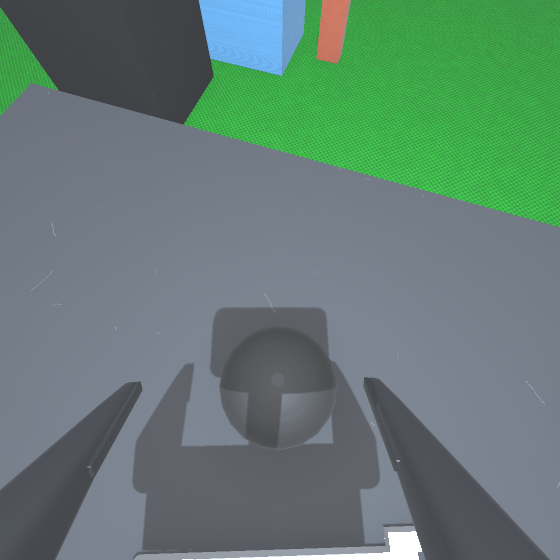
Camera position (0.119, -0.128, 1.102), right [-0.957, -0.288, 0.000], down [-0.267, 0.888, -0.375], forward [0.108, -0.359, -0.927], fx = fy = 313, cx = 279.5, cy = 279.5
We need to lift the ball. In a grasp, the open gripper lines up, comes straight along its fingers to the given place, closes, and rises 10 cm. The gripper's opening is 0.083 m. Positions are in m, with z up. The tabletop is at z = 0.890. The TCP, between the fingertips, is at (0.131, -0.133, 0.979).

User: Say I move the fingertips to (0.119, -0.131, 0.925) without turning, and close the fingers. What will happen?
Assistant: It's held firmly, and lifts cleanly.

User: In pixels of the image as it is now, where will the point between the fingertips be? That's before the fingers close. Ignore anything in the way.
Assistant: (282, 399)

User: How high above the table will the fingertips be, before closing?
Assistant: 0.035 m

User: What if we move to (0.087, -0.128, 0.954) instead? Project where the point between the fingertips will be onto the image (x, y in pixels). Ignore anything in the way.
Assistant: (352, 431)

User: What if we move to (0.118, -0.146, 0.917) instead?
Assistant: (291, 374)
